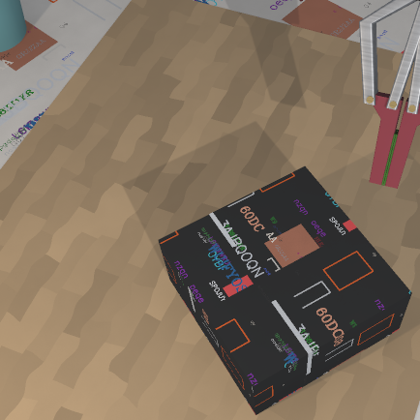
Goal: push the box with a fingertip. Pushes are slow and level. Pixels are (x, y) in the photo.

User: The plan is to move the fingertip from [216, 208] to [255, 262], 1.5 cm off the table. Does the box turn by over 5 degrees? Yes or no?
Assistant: No
